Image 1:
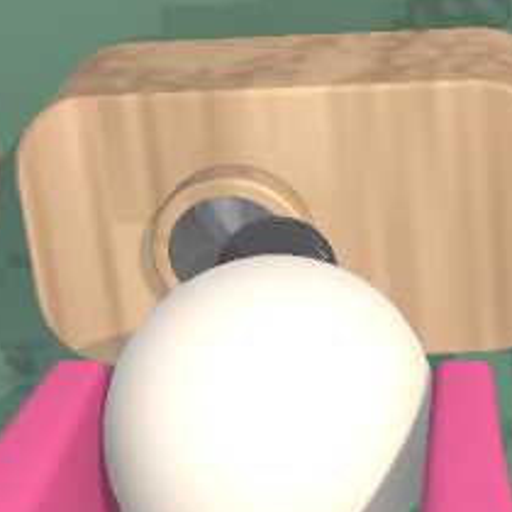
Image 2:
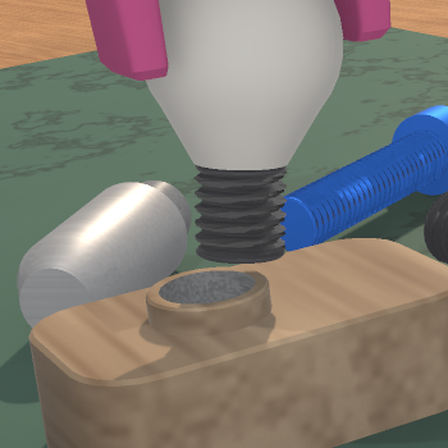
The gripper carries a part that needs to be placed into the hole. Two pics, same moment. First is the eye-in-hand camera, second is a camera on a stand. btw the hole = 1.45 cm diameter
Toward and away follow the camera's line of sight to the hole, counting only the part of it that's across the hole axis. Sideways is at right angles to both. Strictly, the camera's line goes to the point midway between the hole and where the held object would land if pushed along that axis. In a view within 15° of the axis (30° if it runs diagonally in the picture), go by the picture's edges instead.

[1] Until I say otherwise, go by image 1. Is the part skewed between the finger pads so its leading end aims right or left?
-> Left
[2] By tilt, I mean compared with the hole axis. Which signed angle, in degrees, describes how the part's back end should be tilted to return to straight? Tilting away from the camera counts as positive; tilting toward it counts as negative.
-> +6°
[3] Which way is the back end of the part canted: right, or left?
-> It's canted right.
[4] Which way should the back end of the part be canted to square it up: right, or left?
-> It should be canted left.
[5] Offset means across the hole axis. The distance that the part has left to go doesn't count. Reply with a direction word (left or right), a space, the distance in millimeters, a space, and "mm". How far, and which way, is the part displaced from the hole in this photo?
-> right 5.5 mm
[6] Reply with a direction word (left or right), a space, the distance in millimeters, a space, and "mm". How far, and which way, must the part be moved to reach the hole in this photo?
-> left 5.5 mm
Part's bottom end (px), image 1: (276, 270)
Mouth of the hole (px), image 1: (230, 253)
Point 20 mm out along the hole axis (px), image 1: (194, 346)
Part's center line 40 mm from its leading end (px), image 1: (272, 472)
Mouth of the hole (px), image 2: (207, 286)
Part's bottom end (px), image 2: (240, 254)
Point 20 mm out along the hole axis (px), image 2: (190, 158)
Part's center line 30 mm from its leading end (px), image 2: (241, 54)
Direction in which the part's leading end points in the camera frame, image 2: [-0.03, 0.97, 0.23]
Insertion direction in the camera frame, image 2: [0.07, 0.94, 0.34]
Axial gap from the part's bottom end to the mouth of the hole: 3.8 mm
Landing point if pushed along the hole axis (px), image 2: (243, 278)
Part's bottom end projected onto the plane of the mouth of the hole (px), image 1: (281, 253)
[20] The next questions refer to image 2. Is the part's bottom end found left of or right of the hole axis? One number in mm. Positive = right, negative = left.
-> +5.5
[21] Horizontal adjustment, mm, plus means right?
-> -5.5 mm
